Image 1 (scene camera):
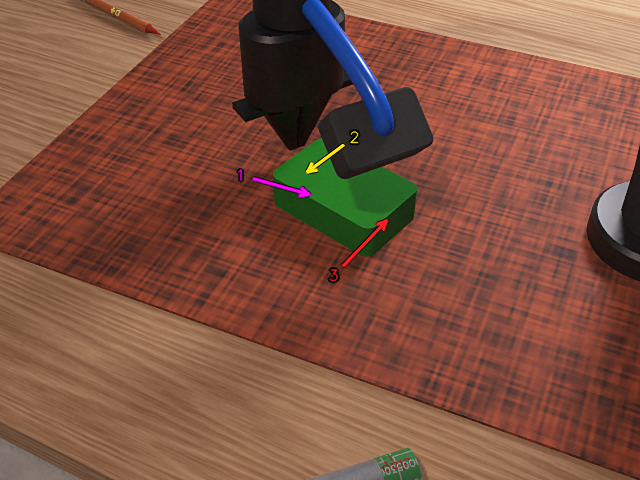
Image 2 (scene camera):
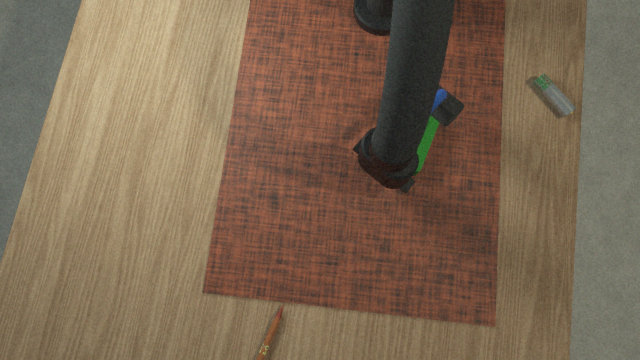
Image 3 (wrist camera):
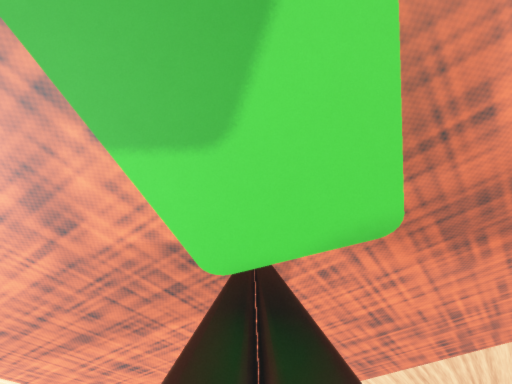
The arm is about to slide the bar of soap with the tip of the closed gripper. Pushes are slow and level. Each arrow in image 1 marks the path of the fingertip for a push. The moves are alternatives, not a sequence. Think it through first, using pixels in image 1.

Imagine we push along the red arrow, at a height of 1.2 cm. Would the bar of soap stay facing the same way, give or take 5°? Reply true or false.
Center of mass: [343, 194]
Path: [343, 265] to [386, 221]
Looking along the push, its line passes 3.9 cm right of the center of mass.
Pushing on the right turns it counterclockwise.
Answer: false

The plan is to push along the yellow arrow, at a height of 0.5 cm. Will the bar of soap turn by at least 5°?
Center of mass: [343, 194]
Path: [343, 145] to [307, 171]
Looking along the push, its line passes 4.5 cm right of the center of mass.
Pushing on the right turns it counterclockwise.
Answer: Yes.
